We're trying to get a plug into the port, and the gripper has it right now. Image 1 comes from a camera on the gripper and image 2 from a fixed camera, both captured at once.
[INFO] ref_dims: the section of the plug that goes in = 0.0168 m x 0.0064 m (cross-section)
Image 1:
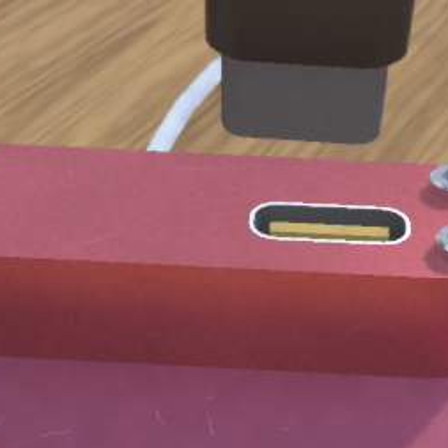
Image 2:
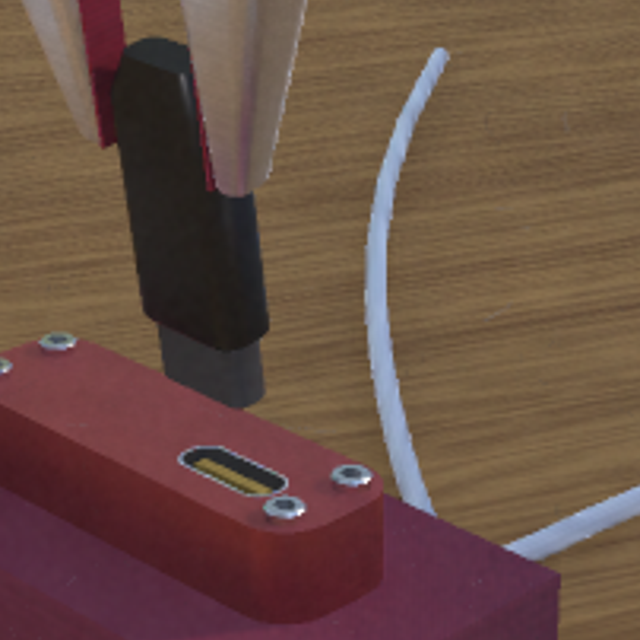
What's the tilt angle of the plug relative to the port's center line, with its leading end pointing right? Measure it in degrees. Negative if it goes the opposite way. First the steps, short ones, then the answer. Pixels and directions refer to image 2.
Leading end at (214, 383)
30 mm back along its center line: (188, 192)
If it were straight, that would be at (211, 179)
The difference has a component of 22.4 px left
At about 7.52 px/mm, that's 22.4 / 7.52 = 3.0 mm
Its top leans asin(3.0 / 30) = 6° that way, so its leading end points right
Final answer: +6

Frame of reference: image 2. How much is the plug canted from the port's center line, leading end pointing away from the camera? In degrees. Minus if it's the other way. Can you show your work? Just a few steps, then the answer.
If it were straight, the plug would be seen about 65° from end-on
It's seen about 58° from end-on
Its top leans 65 - 58 = 7° towards the camera, so its leading end points away from the camera
Final answer: +7

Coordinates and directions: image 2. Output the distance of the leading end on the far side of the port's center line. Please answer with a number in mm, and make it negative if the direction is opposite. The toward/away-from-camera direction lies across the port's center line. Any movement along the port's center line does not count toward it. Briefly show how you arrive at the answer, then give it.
Image 2: leading end at (214, 383), port at (233, 470)
Image 1: leading end at (301, 123), port at (329, 223)
Let g be the gap along the axis, d the offset away from image 2's camera, and s the offset to the right in image 2
s ≈ -2.4 mm
In image 2 it looks 12.0 mm out along the axis: 0.89 g + 0.46 d = 12.0
In image 1 it looks -3.7 mm across the axis (right is positive): -0.74 d + 0.67 s = -3.7
Solving: g = 12.0 mm, d = 2.8 mm
Final answer: +2.8

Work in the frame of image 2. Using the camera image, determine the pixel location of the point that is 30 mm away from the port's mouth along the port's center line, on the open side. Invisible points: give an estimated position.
(230, 271)

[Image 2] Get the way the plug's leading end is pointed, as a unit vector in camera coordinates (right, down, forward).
[0.10, 0.86, 0.49]

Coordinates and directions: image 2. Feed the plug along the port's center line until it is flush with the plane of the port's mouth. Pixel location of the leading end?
(215, 461)

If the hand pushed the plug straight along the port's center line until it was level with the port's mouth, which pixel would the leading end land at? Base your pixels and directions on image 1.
(296, 220)
